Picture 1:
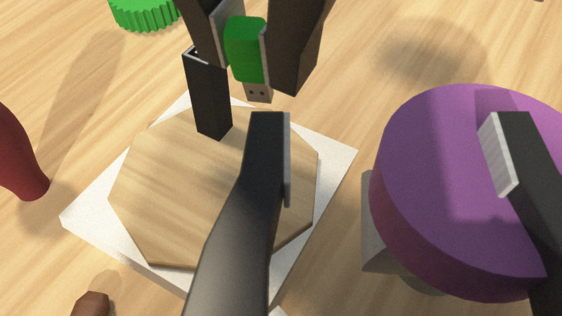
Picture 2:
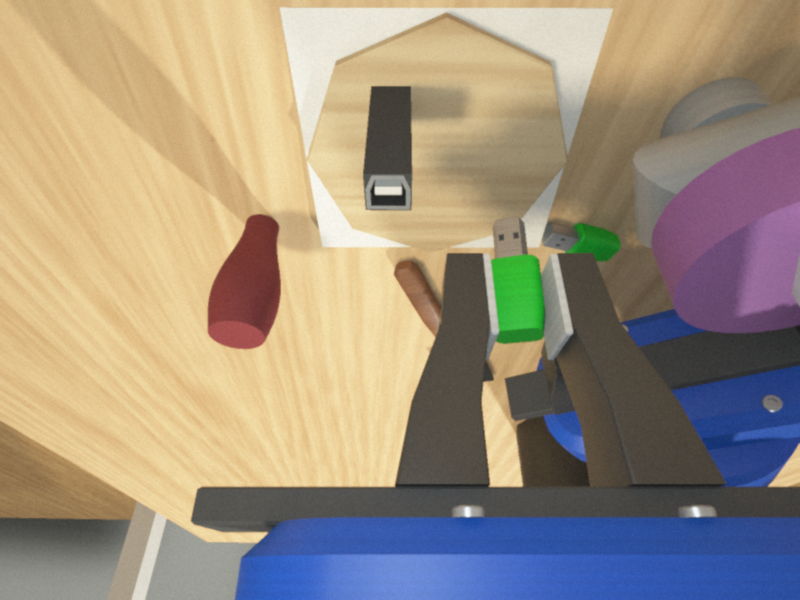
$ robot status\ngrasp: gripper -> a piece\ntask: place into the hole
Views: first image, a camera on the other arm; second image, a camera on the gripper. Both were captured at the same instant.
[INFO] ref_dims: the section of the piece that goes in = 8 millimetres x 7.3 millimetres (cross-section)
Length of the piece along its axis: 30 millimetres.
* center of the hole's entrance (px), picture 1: (203, 51)
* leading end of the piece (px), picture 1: (261, 93)
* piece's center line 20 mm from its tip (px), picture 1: (251, 53)
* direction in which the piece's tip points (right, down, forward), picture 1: [0.11, 0.47, 0.88]
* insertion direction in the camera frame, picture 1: [-0.02, 0.63, 0.78]
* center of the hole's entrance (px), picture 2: (388, 192)
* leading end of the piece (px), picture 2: (508, 225)
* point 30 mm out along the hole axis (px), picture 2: (384, 286)
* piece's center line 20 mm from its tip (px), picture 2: (514, 295)
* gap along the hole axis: 1 mm
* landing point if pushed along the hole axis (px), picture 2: (507, 222)
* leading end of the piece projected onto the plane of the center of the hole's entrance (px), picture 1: (262, 96)
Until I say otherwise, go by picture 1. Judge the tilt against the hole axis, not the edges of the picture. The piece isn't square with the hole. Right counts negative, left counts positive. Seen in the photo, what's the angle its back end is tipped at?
9°
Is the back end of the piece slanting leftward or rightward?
It slants leftward.
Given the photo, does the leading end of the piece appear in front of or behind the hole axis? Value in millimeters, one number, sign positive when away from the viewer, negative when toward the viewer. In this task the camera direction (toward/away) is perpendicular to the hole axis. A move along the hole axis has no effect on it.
-26
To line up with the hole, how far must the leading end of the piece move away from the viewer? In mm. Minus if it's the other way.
26
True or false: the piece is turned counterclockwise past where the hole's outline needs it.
True
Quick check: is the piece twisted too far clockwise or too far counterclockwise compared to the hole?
counterclockwise
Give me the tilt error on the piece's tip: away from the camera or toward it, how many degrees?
Away from the camera, 10°
